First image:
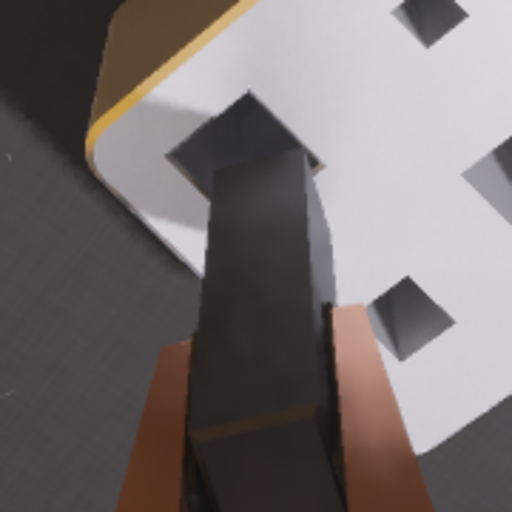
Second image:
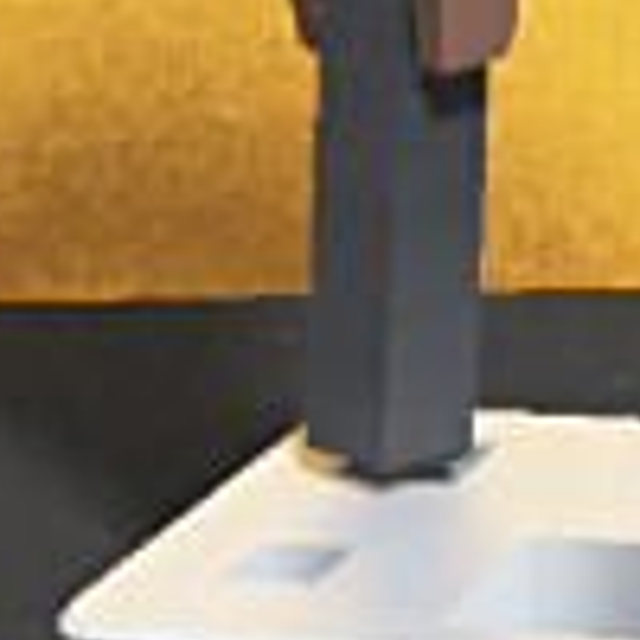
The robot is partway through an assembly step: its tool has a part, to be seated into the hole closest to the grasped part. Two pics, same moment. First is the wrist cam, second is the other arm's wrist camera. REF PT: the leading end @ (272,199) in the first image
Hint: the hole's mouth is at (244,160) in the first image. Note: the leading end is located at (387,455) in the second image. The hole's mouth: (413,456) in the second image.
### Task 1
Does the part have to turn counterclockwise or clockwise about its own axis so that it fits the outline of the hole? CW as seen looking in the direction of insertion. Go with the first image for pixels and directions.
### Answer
counterclockwise
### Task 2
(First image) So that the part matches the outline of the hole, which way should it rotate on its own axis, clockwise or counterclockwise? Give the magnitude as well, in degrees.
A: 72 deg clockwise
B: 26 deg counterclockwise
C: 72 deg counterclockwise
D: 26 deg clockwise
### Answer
B
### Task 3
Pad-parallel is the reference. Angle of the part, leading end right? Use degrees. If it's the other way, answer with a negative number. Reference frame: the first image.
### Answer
-2
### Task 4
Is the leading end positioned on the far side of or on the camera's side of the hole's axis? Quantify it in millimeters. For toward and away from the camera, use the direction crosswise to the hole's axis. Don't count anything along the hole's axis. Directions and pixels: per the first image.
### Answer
far side, 4.5 mm
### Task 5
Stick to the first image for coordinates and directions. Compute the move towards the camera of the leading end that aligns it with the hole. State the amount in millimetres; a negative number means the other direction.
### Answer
4.5
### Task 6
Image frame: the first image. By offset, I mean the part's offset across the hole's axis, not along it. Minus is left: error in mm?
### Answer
3.5 mm
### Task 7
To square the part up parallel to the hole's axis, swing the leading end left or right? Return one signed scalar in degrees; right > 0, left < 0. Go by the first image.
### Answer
-1
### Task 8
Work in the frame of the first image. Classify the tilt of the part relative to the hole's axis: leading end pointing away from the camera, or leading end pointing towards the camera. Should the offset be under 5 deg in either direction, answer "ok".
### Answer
away
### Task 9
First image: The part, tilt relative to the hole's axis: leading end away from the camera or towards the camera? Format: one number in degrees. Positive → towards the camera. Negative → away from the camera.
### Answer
-7
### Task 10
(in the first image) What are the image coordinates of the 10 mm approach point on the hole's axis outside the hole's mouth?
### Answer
(245,199)
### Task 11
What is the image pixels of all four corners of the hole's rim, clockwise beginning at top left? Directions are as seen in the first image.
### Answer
(170,156), (248,93), (320,165), (241,226)
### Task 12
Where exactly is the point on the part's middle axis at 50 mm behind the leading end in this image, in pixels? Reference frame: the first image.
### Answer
(272,398)
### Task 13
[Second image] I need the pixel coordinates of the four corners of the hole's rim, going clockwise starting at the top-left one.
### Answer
(325,474), (377,431), (498,439), (451,482)
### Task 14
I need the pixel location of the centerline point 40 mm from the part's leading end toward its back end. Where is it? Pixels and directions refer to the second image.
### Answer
(403,72)
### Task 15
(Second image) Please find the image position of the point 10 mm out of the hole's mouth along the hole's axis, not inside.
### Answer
(406,366)
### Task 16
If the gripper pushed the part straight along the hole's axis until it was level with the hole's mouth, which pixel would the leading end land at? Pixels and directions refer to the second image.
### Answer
(389,473)
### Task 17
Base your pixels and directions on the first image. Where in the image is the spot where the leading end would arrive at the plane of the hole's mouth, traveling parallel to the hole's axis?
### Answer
(271,191)
